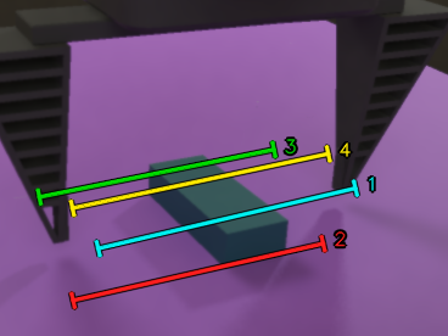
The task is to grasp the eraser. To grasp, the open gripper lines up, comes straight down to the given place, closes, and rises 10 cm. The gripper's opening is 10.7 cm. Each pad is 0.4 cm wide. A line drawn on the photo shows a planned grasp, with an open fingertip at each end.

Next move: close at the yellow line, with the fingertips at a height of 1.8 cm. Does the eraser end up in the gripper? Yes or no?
No
